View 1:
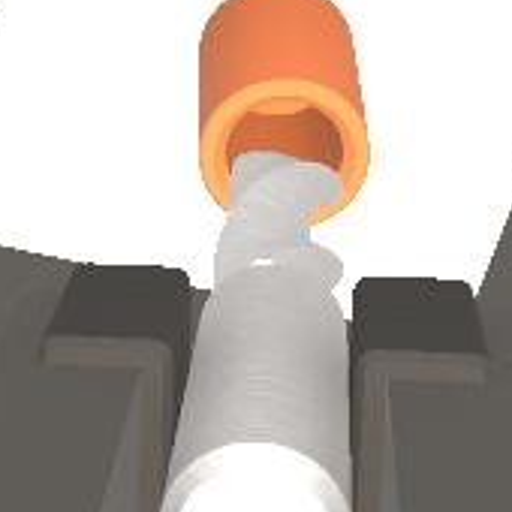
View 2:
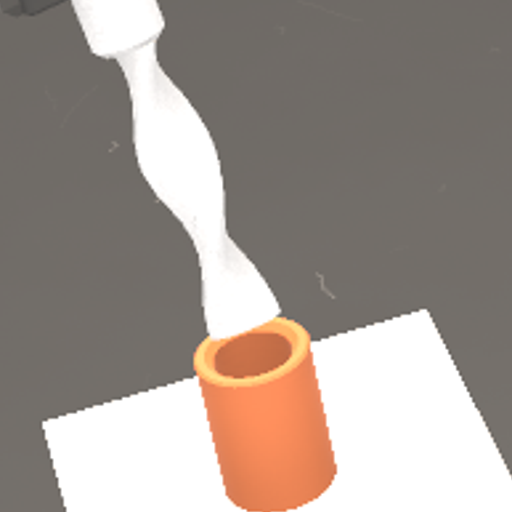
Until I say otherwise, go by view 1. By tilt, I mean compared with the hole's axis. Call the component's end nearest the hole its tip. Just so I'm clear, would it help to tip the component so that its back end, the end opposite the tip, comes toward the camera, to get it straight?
No
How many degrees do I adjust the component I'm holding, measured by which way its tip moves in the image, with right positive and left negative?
-2°
